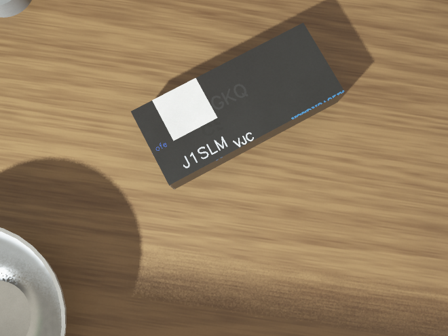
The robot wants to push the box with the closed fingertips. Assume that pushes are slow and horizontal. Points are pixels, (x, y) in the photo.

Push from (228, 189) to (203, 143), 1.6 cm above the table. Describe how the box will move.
It slides, and turns clockwise by about 20° (seen from above).
